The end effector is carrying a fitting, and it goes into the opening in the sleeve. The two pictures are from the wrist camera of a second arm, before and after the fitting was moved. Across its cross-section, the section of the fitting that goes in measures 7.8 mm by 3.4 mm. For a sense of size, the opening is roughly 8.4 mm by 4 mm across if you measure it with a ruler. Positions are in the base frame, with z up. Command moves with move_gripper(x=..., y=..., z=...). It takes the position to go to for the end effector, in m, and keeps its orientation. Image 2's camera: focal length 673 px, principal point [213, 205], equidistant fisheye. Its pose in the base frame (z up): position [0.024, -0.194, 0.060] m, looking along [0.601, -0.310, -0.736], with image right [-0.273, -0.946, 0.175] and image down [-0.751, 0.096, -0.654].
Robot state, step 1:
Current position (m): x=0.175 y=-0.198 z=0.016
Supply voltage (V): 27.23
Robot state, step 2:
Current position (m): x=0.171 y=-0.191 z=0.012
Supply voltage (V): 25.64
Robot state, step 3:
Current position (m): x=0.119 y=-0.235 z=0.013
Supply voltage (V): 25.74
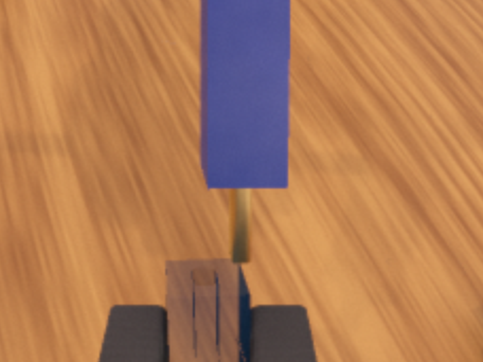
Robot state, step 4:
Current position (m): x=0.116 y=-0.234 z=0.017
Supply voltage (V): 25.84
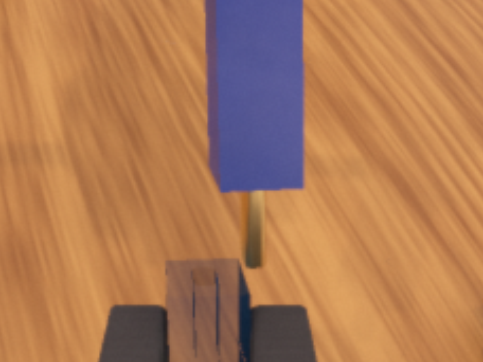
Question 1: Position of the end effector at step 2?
x=0.171 y=-0.191 z=0.012
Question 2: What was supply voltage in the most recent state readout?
25.84 V
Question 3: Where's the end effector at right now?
x=0.116 y=-0.234 z=0.017
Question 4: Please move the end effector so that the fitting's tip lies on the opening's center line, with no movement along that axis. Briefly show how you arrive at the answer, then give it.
Now at x=0.116 y=-0.234 z=0.017
Move by x=-0.001 y=0.009 z=0.001
x: 0.116 - 0.001 = 0.115
y: -0.234 + 0.009 = -0.225
z: 0.017 + 0.001 = 0.018
Answer: move_gripper(x=0.115, y=-0.225, z=0.018)
